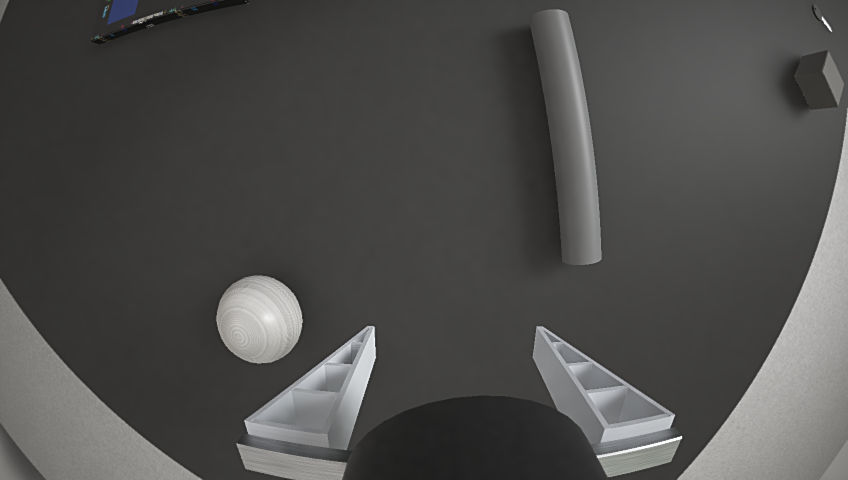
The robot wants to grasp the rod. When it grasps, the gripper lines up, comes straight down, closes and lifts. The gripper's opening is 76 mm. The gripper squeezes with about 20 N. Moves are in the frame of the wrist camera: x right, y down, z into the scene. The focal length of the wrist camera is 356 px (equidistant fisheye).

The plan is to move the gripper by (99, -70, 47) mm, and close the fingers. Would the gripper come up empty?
No.

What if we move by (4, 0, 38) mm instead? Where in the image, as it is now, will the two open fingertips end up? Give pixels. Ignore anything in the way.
(390, 323) and (521, 324)

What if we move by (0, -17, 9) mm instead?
(376, 302) and (529, 303)

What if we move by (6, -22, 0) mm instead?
(387, 295) and (549, 296)
